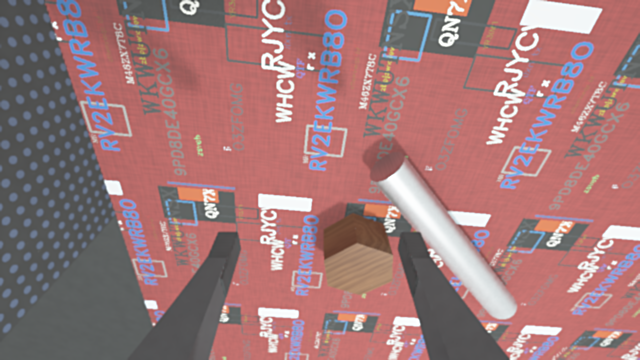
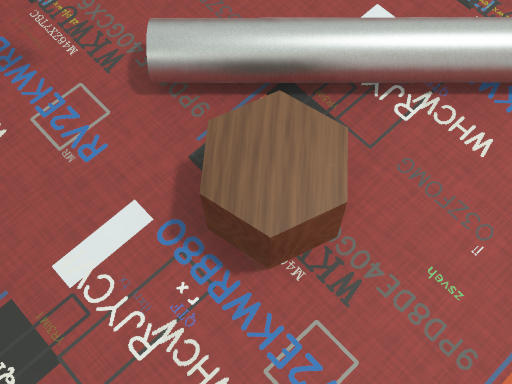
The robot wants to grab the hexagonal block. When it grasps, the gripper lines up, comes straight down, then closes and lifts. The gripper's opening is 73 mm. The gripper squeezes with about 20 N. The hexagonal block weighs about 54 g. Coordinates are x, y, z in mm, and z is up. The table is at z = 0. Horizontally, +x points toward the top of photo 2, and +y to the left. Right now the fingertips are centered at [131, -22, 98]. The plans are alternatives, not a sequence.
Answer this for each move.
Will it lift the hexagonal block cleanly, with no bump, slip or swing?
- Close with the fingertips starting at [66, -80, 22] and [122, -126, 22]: Yes
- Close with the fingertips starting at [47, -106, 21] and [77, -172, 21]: No
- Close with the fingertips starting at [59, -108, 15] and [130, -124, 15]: Yes
